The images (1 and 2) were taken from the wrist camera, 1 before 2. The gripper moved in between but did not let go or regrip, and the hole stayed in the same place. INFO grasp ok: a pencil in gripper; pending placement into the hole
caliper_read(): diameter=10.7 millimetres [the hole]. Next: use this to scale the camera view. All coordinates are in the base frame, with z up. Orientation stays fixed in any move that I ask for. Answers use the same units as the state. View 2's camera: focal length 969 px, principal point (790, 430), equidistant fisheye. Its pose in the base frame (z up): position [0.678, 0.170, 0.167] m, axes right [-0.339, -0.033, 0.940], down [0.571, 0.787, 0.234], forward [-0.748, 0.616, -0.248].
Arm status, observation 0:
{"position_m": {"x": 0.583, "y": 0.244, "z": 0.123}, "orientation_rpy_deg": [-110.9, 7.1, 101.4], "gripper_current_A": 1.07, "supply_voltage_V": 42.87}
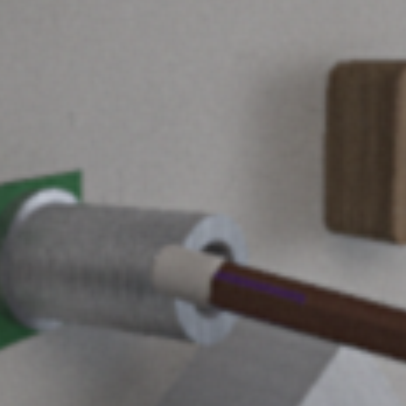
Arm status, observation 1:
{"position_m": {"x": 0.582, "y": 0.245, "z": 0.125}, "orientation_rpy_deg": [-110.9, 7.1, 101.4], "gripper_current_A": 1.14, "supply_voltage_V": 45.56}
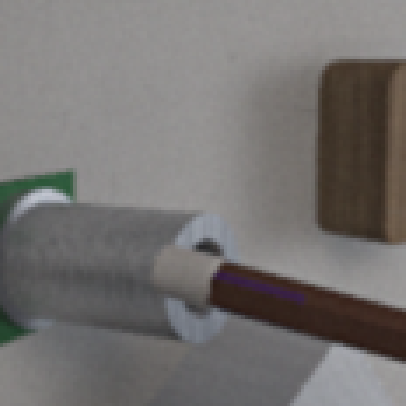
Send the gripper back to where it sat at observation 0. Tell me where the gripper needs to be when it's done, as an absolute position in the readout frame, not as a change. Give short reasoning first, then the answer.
Now at {"x": 0.582, "y": 0.245, "z": 0.125}
Move by {"x": 0.001, "y": -0.001, "z": -0.002}
x: 0.582 + 0.001 = 0.583
y: 0.245 - 0.001 = 0.244
z: 0.125 - 0.002 = 0.123
Final answer: {"x": 0.583, "y": 0.244, "z": 0.123}

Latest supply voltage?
45.56 V

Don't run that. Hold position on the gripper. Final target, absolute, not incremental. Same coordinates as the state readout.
{"x": 0.582, "y": 0.245, "z": 0.125}
